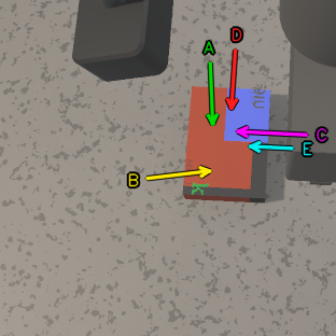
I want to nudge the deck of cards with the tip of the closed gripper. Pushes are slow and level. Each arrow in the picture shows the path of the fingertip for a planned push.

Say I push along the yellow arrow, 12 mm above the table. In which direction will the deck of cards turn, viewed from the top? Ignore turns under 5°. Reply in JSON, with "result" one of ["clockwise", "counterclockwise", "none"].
{"result": "counterclockwise"}
